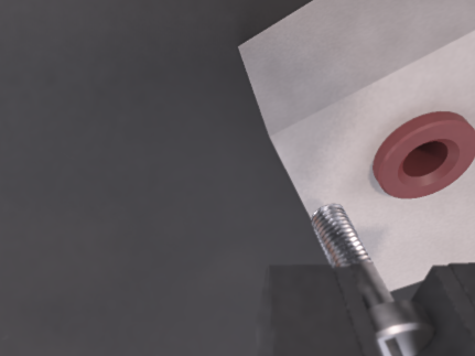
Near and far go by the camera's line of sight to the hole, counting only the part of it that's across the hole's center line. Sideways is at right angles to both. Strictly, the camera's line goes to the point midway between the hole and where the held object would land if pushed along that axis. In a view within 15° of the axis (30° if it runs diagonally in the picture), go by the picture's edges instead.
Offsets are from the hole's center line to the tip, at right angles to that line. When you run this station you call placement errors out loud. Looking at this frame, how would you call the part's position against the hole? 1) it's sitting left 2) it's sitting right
1
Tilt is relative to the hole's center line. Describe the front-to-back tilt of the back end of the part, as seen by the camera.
Leaning away from the camera
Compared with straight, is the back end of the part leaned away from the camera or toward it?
Away from the camera
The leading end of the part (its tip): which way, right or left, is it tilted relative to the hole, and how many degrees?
Left, 2.3°
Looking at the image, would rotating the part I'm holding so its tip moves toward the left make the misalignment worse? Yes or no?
Yes
